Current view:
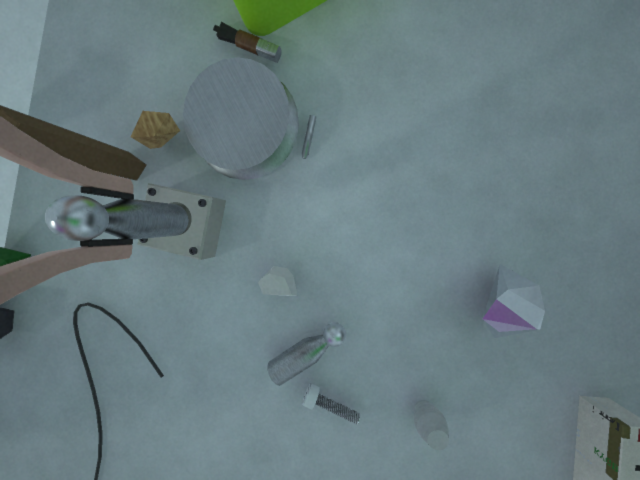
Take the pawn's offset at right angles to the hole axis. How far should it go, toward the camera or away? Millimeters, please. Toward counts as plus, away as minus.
-17.2 mm
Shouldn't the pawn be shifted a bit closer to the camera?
No
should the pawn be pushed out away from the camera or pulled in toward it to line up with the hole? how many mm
pushed out away from the camera, 17.2 mm
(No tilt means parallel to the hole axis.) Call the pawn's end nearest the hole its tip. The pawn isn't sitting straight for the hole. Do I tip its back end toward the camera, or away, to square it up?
Away
